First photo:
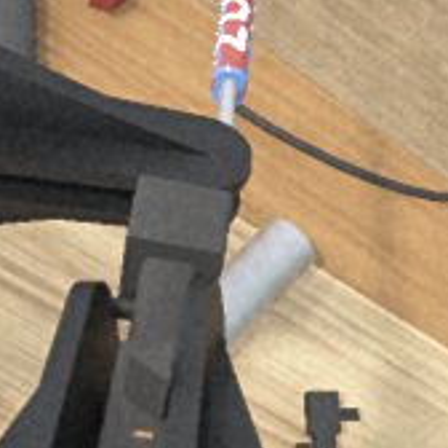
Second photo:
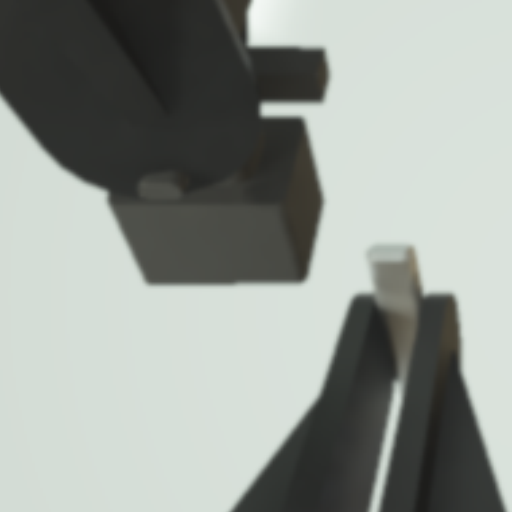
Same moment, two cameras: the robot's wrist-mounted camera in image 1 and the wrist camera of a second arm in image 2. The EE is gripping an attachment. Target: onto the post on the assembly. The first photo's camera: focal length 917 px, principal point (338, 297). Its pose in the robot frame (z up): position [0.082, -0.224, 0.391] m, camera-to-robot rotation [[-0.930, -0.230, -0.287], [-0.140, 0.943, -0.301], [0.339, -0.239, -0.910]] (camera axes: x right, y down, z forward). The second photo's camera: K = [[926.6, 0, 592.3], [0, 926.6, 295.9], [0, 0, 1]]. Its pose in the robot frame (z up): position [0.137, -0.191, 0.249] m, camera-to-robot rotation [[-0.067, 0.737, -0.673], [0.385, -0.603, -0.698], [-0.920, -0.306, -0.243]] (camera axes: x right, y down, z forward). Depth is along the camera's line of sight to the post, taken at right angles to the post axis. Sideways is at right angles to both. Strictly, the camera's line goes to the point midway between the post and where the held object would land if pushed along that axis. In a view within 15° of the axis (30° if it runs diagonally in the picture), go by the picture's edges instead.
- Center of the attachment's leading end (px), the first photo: (179, 219)
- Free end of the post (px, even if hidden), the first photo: (209, 250)
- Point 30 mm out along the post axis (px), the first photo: (191, 404)
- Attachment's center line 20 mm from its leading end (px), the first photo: (160, 330)
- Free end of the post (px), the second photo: (389, 247)
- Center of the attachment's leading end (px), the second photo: (239, 240)
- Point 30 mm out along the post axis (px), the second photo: (339, 23)
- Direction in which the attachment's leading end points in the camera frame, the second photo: [-0.04, 0.66, 0.75]
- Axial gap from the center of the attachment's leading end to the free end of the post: 8 mm
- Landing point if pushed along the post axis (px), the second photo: (257, 288)
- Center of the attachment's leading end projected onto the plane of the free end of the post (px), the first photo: (185, 183)
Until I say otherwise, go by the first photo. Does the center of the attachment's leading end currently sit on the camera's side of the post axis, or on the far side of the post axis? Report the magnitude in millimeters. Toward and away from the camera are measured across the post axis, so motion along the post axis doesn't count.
15 mm to the camera's side
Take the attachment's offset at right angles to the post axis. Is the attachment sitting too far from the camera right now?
No
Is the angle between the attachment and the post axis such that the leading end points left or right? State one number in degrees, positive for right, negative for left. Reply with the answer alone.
1
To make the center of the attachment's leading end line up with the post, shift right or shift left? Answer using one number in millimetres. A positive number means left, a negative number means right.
-5
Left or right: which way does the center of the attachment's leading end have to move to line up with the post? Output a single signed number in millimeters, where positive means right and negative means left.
5
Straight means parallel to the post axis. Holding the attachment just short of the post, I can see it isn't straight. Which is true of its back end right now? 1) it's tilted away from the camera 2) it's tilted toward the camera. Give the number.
1
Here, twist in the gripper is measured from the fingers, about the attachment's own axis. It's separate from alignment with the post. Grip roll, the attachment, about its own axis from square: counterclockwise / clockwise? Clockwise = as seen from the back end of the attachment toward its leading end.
Clockwise
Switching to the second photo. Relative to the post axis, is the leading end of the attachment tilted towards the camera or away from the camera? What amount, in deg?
2° away
